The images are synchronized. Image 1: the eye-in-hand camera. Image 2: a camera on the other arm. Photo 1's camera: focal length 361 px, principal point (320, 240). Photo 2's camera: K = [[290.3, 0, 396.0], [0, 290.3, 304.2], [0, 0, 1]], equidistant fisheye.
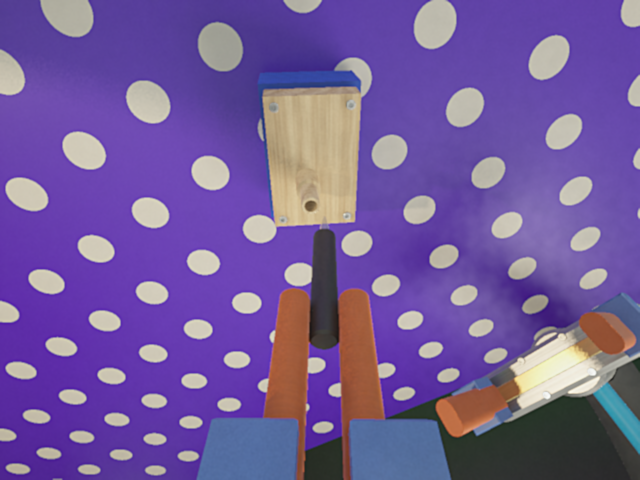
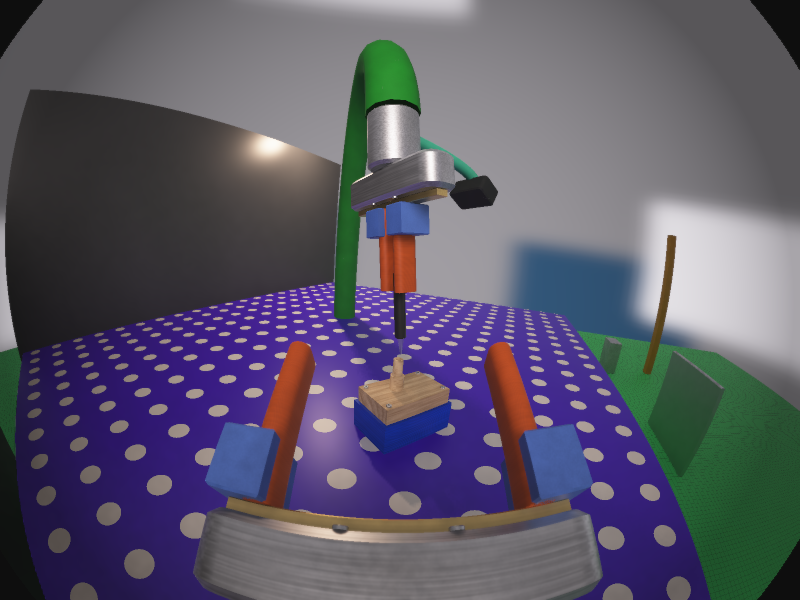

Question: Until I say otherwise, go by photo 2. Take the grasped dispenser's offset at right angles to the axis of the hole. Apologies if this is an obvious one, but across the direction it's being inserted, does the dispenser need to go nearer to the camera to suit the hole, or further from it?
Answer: further

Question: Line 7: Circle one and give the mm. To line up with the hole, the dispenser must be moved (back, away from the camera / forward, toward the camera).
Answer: Back, away from the camera, 6.6 mm

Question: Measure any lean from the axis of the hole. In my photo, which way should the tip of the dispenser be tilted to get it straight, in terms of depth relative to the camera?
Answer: Away from the camera

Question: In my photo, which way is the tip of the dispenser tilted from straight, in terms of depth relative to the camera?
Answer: Toward the camera

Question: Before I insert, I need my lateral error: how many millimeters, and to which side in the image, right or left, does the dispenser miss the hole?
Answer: 2.0 mm, right

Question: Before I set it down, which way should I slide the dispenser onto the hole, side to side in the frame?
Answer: Left

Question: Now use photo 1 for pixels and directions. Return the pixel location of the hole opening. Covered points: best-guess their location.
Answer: (310, 206)

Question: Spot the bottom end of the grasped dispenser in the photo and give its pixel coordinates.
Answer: (324, 217)

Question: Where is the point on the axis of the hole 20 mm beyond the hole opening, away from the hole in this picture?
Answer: (313, 226)

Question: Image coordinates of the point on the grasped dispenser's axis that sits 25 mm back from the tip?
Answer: (324, 246)

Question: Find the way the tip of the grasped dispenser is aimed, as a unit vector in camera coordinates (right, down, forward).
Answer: [0.01, -0.60, 0.80]

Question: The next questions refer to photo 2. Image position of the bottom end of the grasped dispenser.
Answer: (400, 354)

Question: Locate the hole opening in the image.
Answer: (398, 358)

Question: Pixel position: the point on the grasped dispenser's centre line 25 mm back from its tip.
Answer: (400, 329)

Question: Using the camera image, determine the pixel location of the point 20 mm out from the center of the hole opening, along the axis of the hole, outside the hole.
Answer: (400, 340)

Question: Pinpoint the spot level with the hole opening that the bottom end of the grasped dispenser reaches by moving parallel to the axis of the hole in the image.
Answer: (400, 361)

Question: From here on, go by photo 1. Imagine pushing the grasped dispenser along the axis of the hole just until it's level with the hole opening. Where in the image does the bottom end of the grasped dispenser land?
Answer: (323, 209)

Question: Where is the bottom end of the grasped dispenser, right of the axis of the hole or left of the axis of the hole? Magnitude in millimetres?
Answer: right, 6.0 mm

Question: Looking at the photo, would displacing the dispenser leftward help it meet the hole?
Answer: Yes
